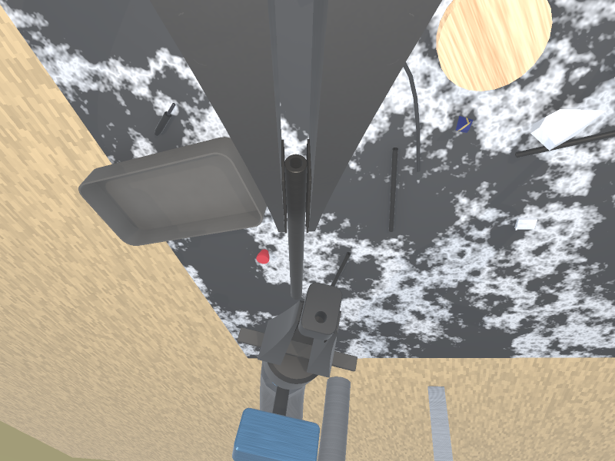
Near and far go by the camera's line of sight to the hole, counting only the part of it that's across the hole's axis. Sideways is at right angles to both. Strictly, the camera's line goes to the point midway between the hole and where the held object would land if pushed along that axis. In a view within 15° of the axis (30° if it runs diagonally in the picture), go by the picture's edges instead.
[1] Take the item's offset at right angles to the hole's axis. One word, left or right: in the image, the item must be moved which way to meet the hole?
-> right
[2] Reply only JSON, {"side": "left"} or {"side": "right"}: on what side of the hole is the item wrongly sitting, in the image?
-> {"side": "left"}
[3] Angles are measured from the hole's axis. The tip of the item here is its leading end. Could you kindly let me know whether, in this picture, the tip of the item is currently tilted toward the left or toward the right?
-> The tip is tilted toward the right.
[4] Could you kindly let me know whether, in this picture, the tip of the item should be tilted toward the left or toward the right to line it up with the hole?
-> The tip should be tilted toward the left.
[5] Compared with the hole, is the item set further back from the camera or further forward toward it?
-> Further back
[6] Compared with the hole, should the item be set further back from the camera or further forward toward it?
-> Further forward
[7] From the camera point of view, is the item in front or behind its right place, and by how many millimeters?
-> Behind, 6.7 mm
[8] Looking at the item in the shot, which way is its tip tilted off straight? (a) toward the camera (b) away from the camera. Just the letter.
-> b
